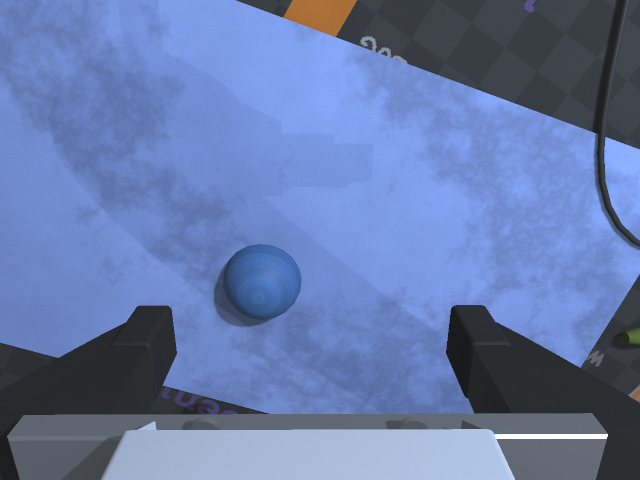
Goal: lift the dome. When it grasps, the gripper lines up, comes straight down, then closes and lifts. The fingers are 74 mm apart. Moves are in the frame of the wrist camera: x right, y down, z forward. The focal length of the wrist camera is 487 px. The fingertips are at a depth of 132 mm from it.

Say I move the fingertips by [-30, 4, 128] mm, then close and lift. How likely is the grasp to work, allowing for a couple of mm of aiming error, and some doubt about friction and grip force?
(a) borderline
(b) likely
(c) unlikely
c

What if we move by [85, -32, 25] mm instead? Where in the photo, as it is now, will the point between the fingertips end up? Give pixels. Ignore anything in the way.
[575, 217]

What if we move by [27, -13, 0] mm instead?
[412, 283]

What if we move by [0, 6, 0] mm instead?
[311, 354]

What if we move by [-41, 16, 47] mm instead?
[201, 351]

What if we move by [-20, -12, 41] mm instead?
[258, 276]

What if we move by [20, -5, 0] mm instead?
[386, 312]

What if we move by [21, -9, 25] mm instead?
[379, 289]

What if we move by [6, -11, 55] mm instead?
[330, 274]
